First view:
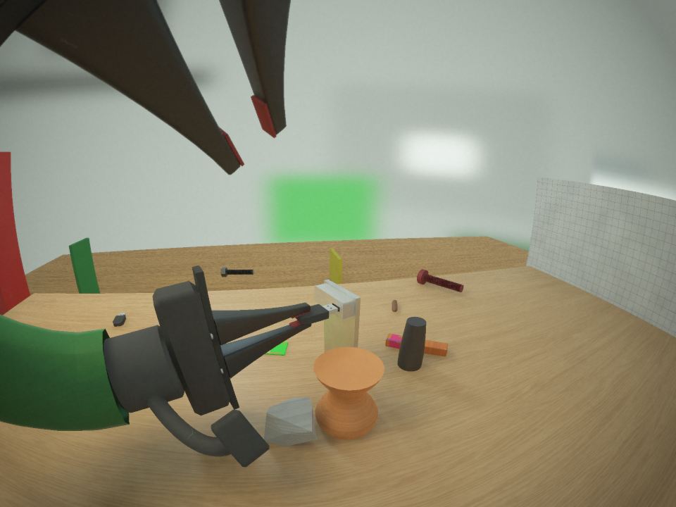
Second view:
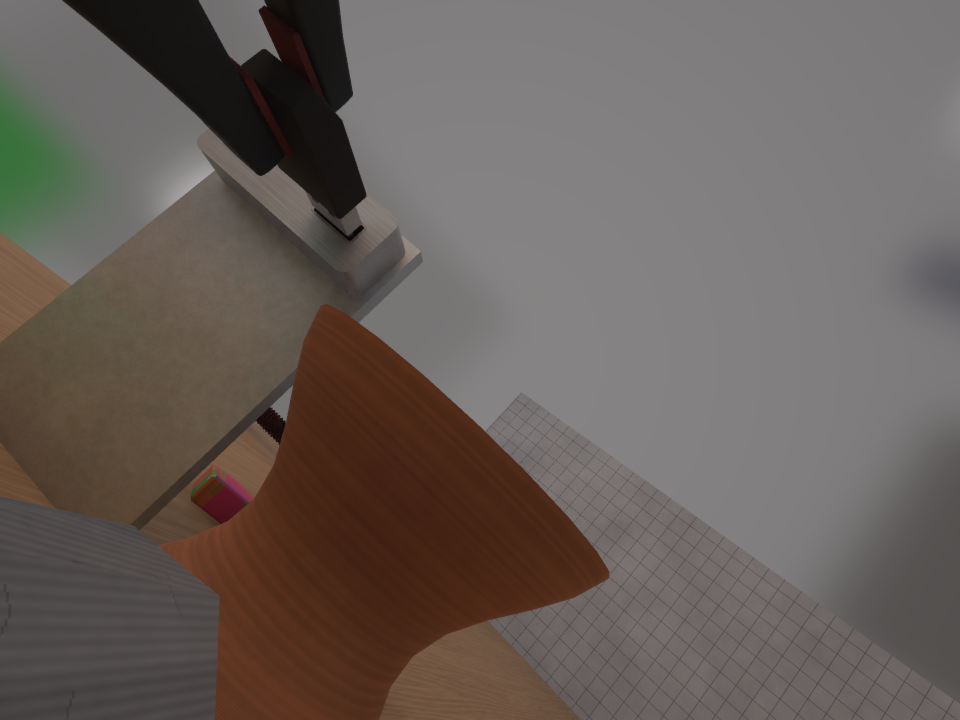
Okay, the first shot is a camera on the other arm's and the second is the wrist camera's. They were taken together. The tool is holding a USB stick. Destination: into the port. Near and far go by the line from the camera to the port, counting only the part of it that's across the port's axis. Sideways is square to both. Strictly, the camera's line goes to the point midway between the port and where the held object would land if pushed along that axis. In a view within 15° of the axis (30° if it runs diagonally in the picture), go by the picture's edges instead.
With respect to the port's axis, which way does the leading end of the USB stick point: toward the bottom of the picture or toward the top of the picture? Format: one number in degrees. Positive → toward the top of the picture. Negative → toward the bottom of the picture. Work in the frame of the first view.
-0.1
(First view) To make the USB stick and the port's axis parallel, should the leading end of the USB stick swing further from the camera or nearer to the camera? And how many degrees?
0.0°
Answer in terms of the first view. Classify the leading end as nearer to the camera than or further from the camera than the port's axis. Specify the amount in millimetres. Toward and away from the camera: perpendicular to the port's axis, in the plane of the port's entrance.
0.0 mm
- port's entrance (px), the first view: (336, 307)
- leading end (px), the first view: (334, 307)
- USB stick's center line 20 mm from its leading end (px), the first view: (316, 313)
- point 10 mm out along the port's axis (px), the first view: (327, 310)
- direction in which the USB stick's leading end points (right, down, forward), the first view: [0.82, -0.14, 0.55]
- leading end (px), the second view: (337, 214)
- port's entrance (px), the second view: (338, 218)
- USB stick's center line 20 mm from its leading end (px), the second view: (311, 157)
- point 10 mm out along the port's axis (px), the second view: (327, 193)
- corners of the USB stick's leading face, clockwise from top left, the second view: (311, 205), (326, 192), (362, 223), (348, 236)
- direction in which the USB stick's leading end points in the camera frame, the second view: [0.00, 0.31, 0.95]
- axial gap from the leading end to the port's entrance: 1.8 mm
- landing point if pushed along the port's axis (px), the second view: (338, 218)
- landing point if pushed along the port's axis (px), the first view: (336, 307)
